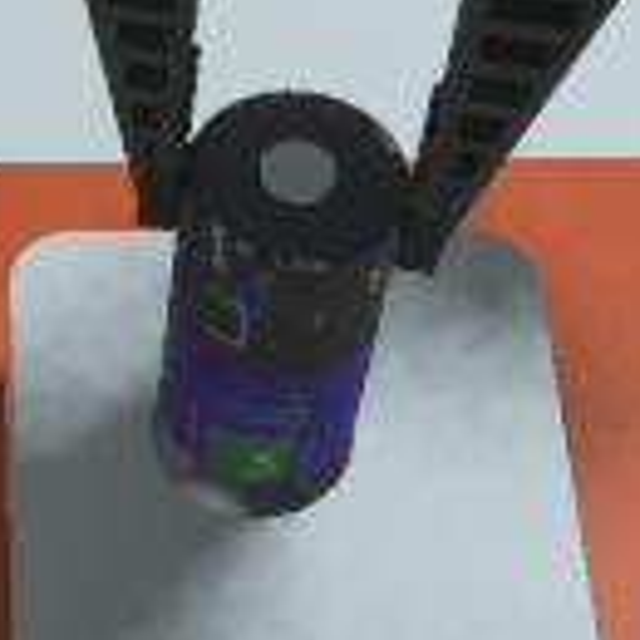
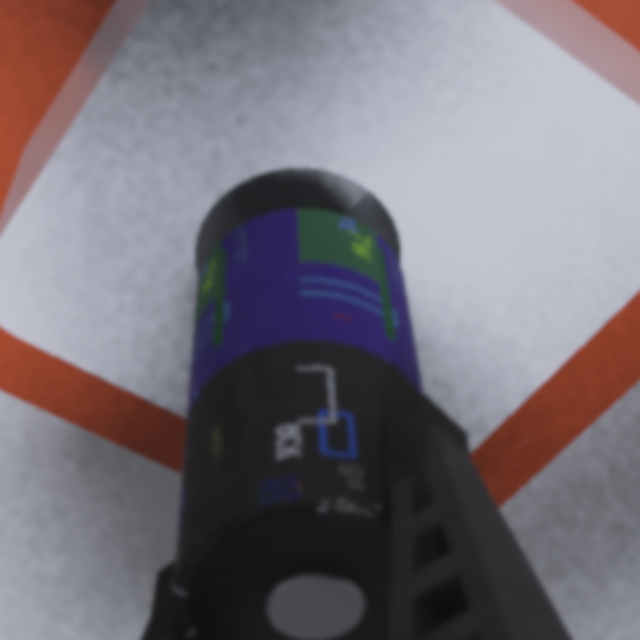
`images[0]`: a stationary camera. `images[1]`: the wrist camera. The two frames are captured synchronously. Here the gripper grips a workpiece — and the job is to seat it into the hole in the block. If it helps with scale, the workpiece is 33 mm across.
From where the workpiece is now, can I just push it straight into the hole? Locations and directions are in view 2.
Yes. It's lined up and straight, so guide it straight in.
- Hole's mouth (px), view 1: [251, 431]
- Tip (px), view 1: [257, 399]
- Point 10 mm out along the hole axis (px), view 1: [257, 399]
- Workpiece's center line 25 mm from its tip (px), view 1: [272, 313]
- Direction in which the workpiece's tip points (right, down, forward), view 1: [0.05, 0.55, 0.83]
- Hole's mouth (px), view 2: [298, 258]
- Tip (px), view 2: [301, 296]
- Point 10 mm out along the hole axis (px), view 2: [299, 293]
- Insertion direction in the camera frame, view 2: [-0.04, -0.60, 0.80]
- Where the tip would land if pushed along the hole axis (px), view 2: [300, 260]
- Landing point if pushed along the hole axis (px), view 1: [251, 432]
